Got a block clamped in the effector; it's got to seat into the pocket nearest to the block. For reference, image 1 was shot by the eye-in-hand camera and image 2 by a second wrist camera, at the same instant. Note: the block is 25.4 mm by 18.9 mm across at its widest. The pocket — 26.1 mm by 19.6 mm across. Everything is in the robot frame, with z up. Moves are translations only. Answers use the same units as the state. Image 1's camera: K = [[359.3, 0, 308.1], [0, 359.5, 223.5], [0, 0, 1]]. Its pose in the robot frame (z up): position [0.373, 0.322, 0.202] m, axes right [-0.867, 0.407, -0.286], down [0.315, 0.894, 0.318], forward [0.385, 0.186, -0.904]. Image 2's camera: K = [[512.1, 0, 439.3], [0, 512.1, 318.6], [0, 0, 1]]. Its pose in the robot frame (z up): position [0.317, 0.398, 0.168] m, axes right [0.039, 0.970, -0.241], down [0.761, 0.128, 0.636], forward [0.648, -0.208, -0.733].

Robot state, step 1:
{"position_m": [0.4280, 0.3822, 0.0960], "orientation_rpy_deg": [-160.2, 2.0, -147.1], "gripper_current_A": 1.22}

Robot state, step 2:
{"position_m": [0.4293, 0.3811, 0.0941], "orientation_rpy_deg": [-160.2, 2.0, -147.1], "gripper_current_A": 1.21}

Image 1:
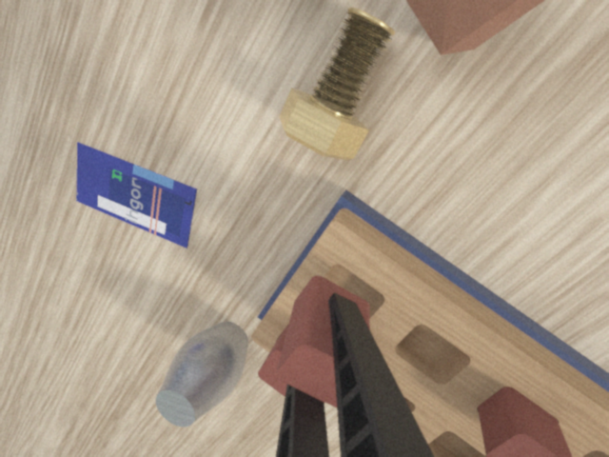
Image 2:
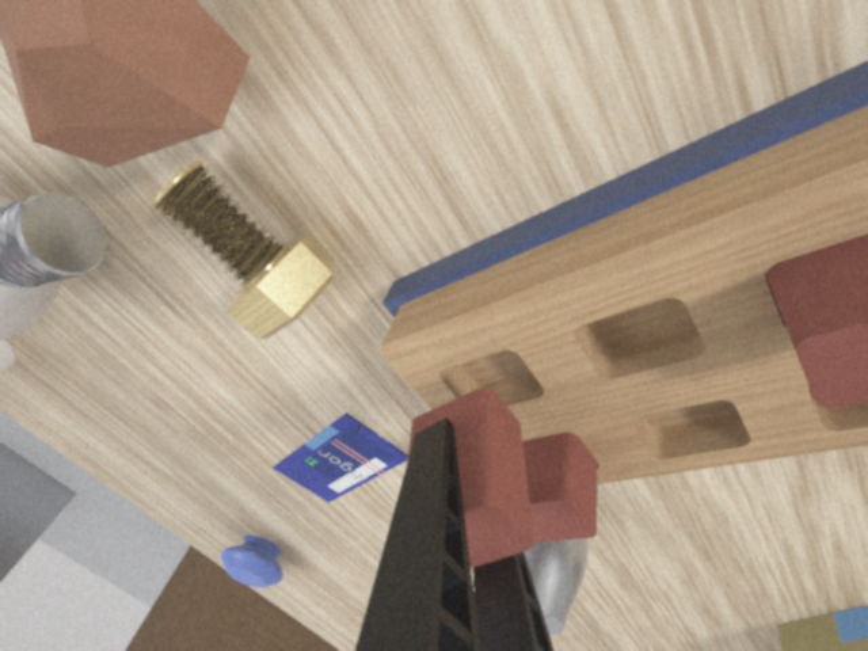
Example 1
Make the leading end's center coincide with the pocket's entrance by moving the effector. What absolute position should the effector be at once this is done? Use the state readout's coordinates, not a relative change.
[0.4264, 0.3855, 0.0809]

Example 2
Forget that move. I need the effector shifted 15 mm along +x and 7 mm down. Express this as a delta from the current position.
[0.0150, 0.0000, -0.0070]
